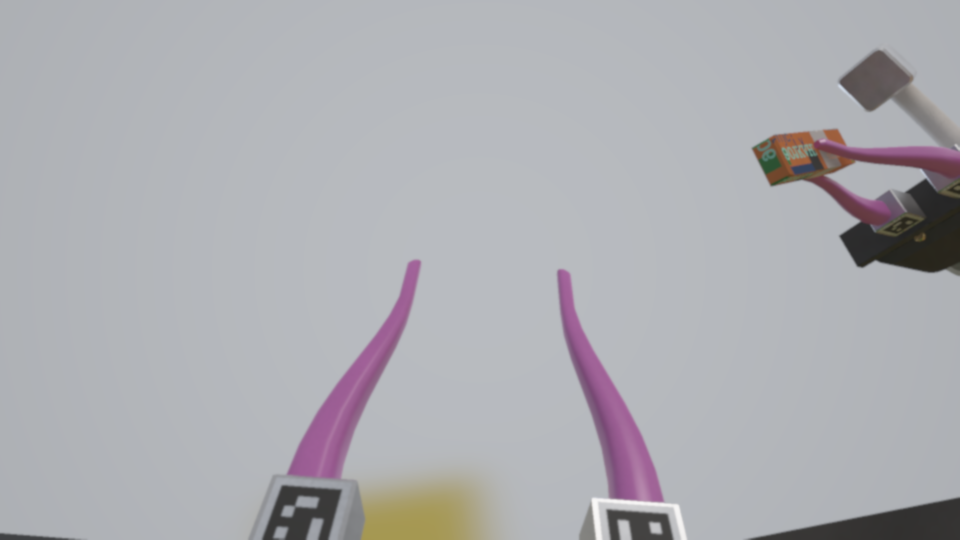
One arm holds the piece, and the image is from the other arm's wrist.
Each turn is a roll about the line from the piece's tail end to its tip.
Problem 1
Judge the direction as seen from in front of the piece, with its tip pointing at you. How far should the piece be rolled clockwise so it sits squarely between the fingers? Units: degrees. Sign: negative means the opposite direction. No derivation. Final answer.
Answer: -14

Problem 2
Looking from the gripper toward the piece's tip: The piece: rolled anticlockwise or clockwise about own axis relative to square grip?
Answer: anticlockwise
